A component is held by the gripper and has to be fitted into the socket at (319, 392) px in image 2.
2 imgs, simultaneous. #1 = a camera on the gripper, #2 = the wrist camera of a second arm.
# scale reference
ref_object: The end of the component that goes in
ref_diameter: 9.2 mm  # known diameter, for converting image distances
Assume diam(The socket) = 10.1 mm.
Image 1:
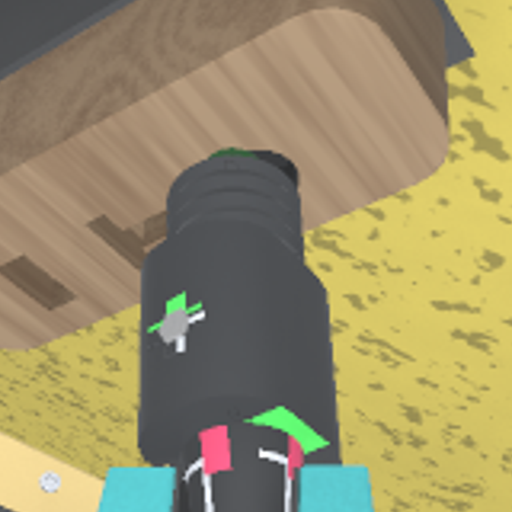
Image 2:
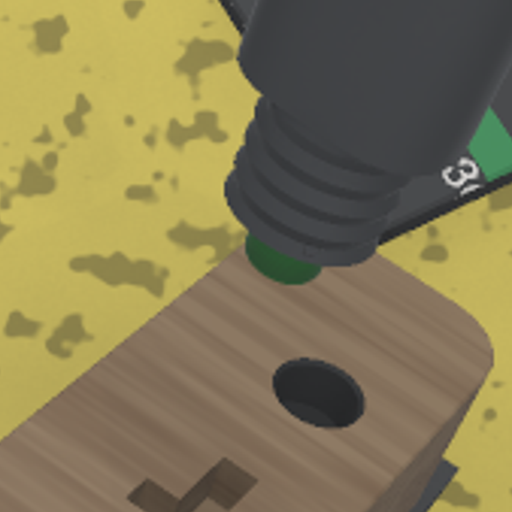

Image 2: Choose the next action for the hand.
Tilt the component's tail end 3° to the left and 4° nearer to the camera, pivoting on its tip. Move the component 10 mm to the right and 6 mm nearer to the camera. Then push it straight in.
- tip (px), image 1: x=233, y=171
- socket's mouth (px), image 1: x=262, y=178
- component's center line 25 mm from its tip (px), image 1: x=237, y=315
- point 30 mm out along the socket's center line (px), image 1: x=254, y=340
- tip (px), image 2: x=280, y=260
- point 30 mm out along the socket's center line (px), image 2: x=415, y=177
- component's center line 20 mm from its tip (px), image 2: x=350, y=105
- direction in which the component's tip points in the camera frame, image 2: [-0.31, 0.61, 0.73]
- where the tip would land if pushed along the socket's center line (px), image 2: x=255, y=327
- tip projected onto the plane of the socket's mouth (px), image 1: x=236, y=118
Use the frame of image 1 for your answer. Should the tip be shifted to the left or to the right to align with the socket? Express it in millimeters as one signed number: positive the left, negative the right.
-4
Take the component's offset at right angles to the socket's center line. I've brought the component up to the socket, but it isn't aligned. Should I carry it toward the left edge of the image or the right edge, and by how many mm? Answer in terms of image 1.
The right edge, 4 mm
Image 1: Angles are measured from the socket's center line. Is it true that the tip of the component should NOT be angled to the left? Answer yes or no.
yes
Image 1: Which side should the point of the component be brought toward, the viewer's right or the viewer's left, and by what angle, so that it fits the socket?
The viewer's right, 4°
